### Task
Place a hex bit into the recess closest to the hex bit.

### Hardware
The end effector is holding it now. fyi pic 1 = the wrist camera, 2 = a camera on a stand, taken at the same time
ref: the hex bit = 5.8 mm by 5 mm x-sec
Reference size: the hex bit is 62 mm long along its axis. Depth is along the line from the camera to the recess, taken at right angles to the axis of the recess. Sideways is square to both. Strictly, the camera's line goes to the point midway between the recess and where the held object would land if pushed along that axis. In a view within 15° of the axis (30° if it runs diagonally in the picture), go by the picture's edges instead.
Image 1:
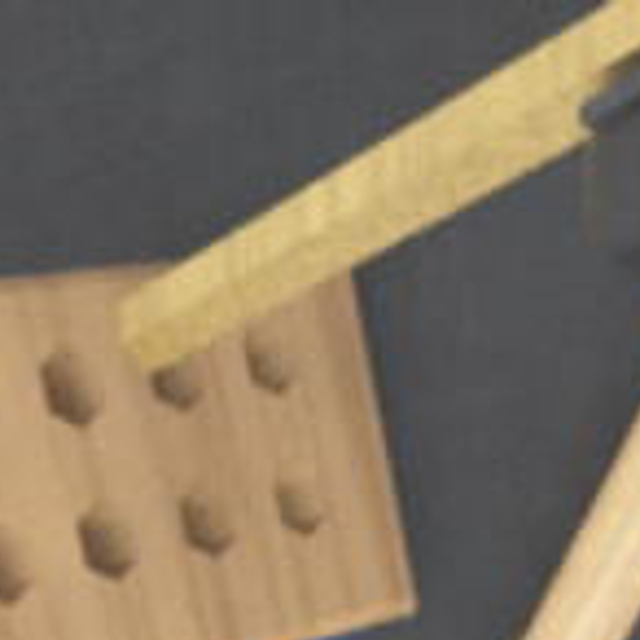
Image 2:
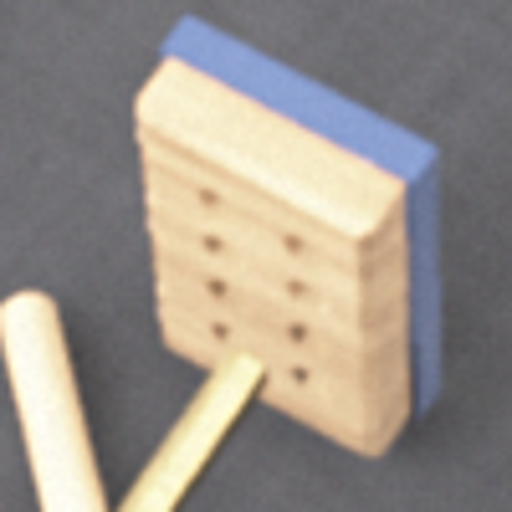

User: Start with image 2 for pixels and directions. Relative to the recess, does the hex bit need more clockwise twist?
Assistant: No.
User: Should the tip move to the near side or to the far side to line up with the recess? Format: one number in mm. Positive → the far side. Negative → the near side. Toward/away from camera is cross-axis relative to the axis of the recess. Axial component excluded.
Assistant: 2.8
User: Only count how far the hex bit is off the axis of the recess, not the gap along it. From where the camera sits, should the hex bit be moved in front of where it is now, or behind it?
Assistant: behind
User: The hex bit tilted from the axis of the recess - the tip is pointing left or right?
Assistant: Left
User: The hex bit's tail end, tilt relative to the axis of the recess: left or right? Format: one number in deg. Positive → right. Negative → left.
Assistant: 2
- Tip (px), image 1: (146, 333)
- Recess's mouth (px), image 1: (73, 386)
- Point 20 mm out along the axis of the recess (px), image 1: (251, 291)
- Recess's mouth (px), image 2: (306, 297)
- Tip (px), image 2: (250, 363)
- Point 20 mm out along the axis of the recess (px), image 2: (215, 424)
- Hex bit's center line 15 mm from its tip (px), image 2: (183, 462)
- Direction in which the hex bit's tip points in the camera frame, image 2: [0.52, -0.77, 0.36]
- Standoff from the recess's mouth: 12.2 mm
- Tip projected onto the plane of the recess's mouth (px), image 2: (307, 285)
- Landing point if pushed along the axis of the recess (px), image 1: (44, 389)
